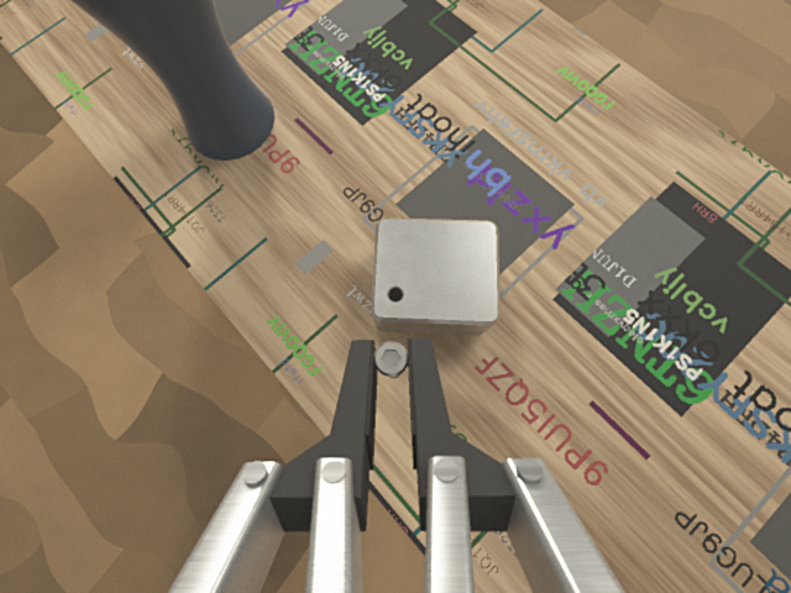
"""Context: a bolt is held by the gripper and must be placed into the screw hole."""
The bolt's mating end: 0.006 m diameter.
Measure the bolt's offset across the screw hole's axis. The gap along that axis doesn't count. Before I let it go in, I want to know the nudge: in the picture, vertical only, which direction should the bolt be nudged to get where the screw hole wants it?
Up
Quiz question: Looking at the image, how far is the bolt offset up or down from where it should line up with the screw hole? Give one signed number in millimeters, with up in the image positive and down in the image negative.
-37 mm
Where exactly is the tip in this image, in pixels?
(393, 370)
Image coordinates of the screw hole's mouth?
(395, 294)
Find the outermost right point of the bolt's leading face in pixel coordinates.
(401, 370)
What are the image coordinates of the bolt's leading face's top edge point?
(393, 363)
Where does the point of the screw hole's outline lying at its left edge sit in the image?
(388, 294)
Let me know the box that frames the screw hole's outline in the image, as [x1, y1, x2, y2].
[388, 287, 402, 301]
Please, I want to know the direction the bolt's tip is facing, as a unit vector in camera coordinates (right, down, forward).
[0.05, 0.24, 0.97]
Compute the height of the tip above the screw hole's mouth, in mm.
25 mm
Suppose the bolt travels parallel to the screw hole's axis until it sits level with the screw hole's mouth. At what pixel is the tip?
(394, 375)
